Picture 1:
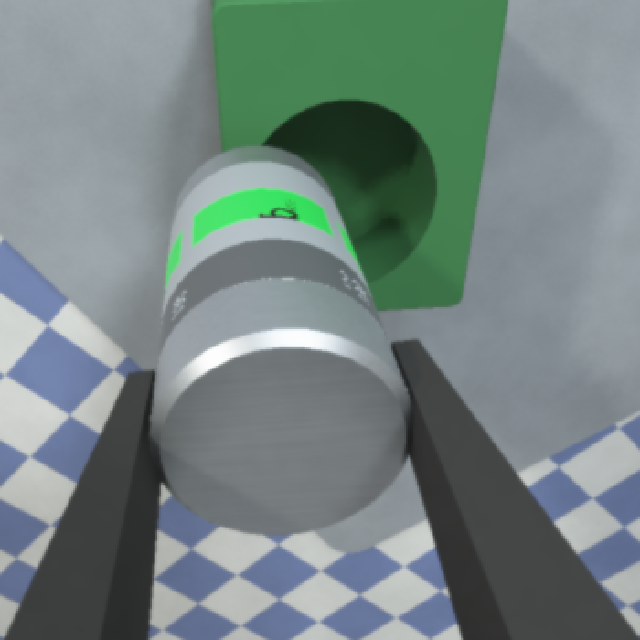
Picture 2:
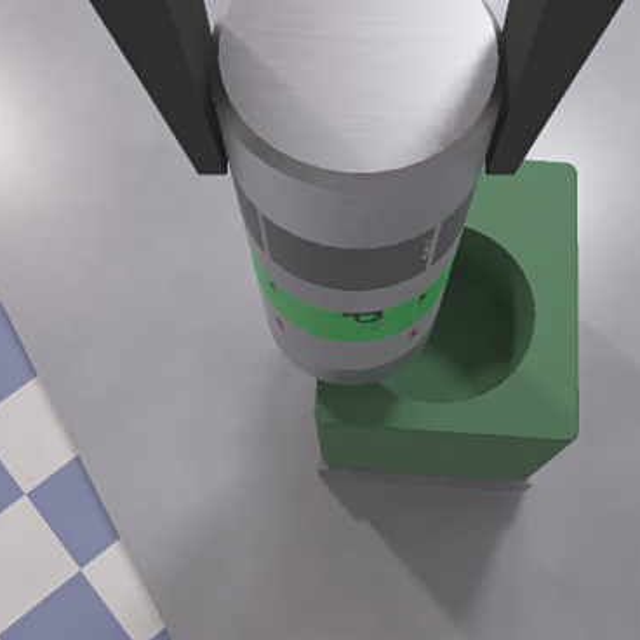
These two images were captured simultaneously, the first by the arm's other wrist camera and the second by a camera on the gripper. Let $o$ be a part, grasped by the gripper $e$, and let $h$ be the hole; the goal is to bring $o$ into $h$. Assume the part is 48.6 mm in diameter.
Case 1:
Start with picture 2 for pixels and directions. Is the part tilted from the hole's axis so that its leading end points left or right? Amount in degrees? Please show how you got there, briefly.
Leading end at (350, 307)
50 mm back along its center line: (353, 217)
If it were straight, that would be at (350, 217)
The difference has a component of 2.7 px right
At about 4.42 px/mm, that's 2.7 / 4.42 = 0.6 mm
Its tail end leans asin(0.6 / 50) = 1° that way, so its leading end points left
Answer: 1 degree left

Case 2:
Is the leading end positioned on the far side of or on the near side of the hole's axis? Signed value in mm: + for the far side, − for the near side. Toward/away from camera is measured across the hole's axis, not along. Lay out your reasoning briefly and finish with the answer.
Picture 2: leading end at (350, 307), hole at (437, 309)
Picture 1: leading end at (255, 228), hole at (339, 203)
Let g be the gap along the axis, d the offset away from picture 2's camera, and s the offset to the right in picture 2
s ≈ -25.4 mm
In picture 2 it looks -5.8 mm out along the axis: 0.41 g + 0.9 d + 0.12 s = -5.8
In picture 1 it looks -2.9 mm out along the axis: 0.38 g - 0.84 d + 0.39 s = -2.9
Solving: g = 5.8 mm, d = -5.7 mm
Answer: -5.7
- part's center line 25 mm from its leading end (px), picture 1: (259, 265)
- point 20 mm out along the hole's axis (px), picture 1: (349, 230)
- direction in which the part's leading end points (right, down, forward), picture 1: [-0.05, -0.61, 0.79]
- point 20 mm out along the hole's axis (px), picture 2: (446, 280)
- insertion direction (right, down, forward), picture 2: [-0.01, 0.26, 0.97]
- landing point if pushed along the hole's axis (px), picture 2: (350, 315)
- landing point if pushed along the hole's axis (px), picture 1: (254, 220)
